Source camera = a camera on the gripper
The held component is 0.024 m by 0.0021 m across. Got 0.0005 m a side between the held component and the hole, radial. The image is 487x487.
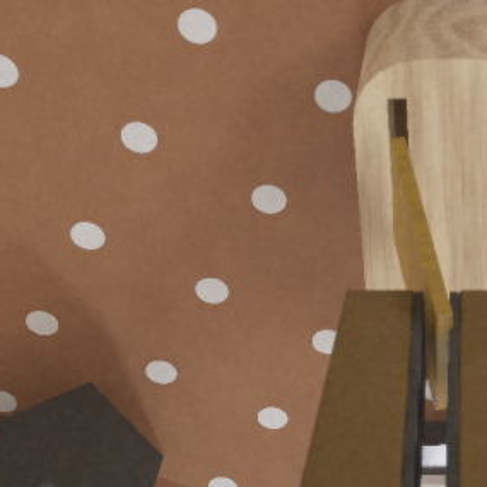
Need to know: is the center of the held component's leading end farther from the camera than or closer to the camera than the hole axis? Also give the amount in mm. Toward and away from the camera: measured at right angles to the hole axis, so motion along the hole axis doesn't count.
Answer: farther, 1.0 mm
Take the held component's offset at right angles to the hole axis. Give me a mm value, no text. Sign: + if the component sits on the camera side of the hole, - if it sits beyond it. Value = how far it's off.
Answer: -1.0
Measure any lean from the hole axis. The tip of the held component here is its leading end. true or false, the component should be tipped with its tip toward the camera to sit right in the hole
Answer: false
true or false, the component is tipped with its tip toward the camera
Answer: true
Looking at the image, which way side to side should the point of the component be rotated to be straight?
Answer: Right
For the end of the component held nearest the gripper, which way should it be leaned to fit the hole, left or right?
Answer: left
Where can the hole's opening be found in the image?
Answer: [400, 166]
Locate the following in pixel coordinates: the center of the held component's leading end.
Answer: [398, 190]
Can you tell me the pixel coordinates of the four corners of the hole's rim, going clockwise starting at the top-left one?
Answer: [386, 98], [406, 98], [412, 230], [394, 230]
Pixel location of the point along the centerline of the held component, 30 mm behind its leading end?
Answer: [440, 353]
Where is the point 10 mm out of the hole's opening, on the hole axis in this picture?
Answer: [396, 202]
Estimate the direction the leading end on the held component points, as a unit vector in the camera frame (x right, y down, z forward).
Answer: [-0.23, -0.73, 0.65]
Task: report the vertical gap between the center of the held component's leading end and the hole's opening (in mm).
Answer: 5.1 mm
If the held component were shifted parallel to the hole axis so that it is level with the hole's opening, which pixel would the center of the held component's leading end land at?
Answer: [400, 172]
